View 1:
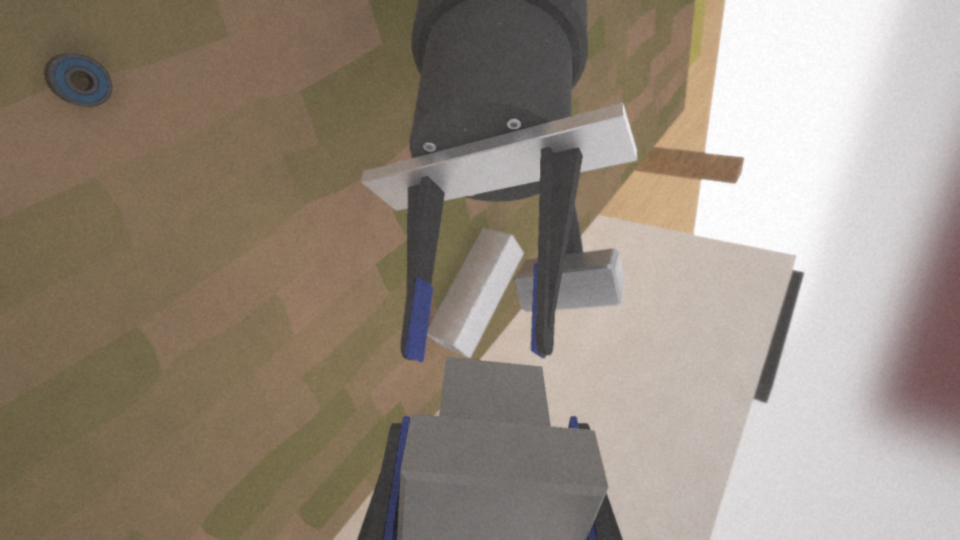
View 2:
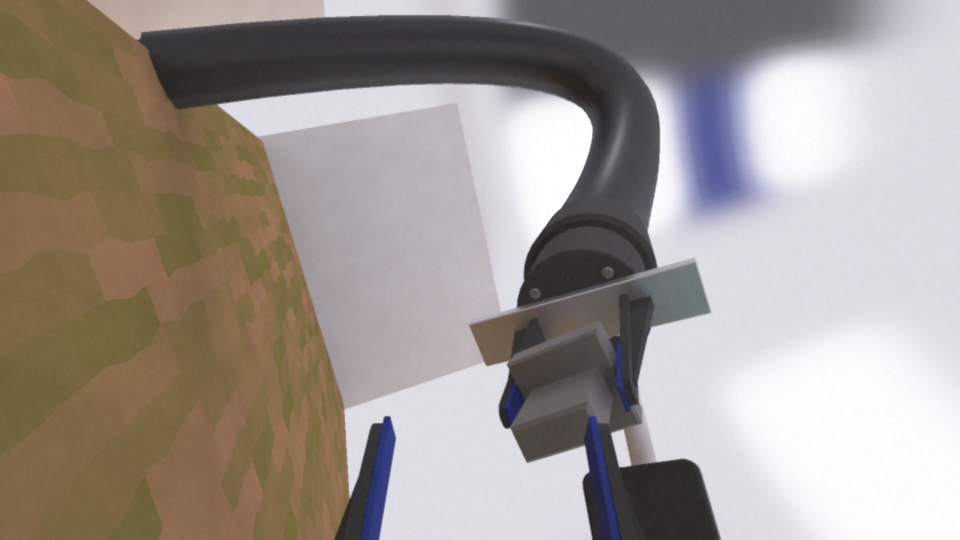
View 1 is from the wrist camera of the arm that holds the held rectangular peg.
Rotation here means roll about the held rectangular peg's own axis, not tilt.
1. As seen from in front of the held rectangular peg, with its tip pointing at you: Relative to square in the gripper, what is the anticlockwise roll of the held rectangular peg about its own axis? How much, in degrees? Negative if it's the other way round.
7.6

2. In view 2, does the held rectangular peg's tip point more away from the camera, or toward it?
toward

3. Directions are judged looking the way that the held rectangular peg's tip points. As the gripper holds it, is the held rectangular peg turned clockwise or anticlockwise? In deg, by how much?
clockwise, 7.6 degrees

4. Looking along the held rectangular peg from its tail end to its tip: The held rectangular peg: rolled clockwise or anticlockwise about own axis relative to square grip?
clockwise

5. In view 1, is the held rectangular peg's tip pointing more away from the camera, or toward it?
away

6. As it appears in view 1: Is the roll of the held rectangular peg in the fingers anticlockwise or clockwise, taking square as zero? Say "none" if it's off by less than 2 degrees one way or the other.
clockwise
